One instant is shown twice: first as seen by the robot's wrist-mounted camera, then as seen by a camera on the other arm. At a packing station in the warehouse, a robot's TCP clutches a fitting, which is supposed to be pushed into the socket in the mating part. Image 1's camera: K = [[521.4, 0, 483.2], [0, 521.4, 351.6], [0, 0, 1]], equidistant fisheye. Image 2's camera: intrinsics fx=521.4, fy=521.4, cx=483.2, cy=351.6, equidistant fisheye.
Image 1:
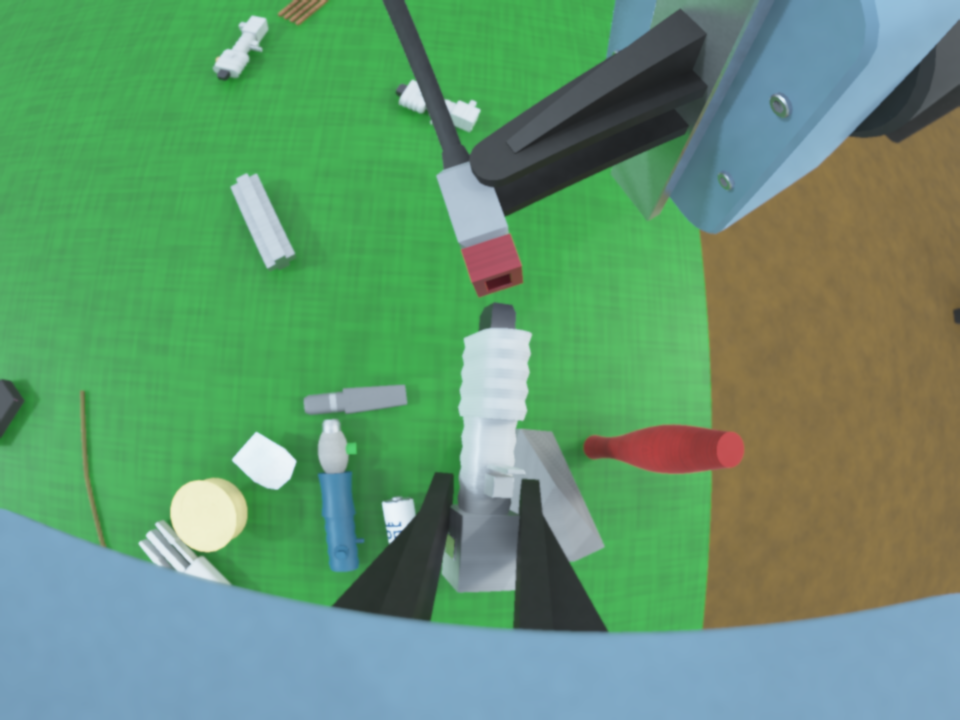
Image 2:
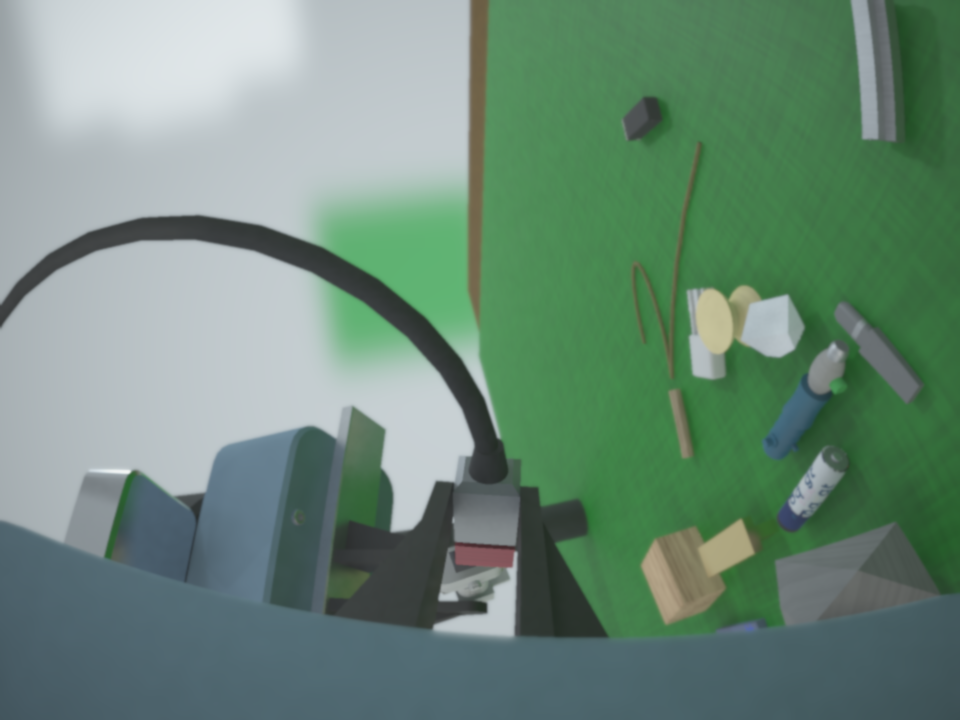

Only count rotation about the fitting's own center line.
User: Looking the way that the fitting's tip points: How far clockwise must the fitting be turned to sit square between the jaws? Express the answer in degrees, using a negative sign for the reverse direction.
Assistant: -21.6
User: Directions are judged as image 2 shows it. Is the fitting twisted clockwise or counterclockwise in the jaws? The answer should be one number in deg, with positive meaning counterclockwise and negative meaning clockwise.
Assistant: 21.6
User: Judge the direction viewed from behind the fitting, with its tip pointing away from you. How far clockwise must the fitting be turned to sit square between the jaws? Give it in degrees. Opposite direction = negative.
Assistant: -21.6
